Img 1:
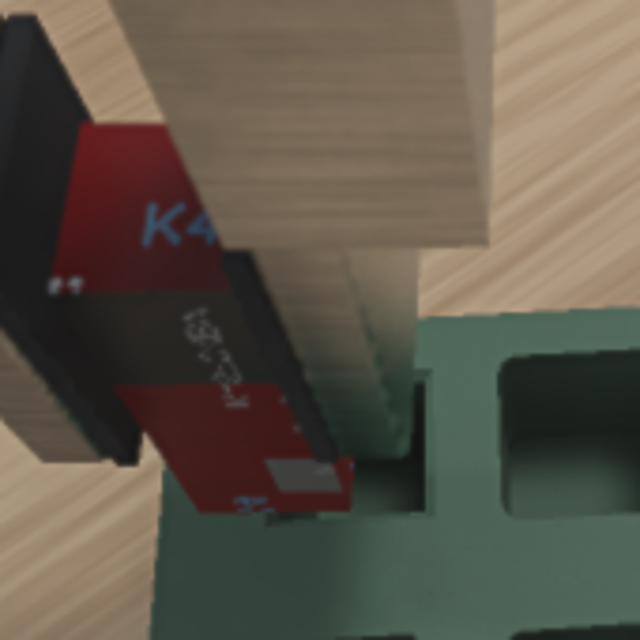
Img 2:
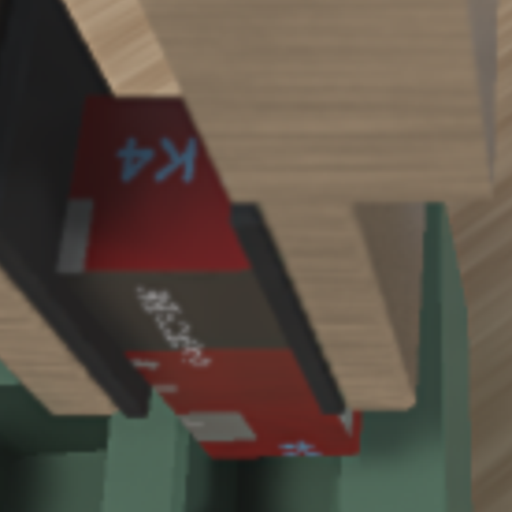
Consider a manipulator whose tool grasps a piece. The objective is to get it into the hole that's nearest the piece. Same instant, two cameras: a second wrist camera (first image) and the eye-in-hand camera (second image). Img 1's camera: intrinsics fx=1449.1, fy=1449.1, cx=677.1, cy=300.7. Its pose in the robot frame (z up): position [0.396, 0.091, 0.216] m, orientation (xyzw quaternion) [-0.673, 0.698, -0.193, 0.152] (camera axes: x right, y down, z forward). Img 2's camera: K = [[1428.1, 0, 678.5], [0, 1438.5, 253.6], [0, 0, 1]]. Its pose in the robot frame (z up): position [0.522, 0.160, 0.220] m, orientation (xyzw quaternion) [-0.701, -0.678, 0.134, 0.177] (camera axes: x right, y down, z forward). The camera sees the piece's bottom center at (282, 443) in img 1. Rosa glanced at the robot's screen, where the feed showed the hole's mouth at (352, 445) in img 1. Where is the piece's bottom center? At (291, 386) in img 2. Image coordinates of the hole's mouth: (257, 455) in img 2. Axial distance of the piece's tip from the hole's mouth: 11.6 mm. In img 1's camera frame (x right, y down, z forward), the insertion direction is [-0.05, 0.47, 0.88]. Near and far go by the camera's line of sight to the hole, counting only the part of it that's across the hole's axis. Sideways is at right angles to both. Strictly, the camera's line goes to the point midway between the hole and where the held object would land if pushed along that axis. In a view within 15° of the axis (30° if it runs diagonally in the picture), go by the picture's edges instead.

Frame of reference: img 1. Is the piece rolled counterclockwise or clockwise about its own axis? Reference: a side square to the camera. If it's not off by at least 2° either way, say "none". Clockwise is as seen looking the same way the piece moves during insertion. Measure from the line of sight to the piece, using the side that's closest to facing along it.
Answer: Clockwise
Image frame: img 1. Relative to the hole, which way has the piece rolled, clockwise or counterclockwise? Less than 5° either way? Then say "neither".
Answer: neither
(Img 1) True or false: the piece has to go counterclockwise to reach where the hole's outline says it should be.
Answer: True.
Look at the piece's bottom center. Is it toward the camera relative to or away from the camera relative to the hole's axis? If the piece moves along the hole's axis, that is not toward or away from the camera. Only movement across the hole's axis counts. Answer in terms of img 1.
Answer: Toward
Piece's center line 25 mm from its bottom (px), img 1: (235, 345)
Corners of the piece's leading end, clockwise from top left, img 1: (216, 379), (360, 377), (350, 511), (199, 513)
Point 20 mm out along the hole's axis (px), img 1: (325, 376)
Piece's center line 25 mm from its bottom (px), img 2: (243, 302)
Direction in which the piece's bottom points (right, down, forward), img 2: [-0.05, 0.42, 0.90]
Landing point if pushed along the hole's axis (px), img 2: (309, 419)
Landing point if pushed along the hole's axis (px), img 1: (300, 480)
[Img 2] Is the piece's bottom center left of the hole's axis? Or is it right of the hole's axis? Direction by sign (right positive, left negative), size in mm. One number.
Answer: 6
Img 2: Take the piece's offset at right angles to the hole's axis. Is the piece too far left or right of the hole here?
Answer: right
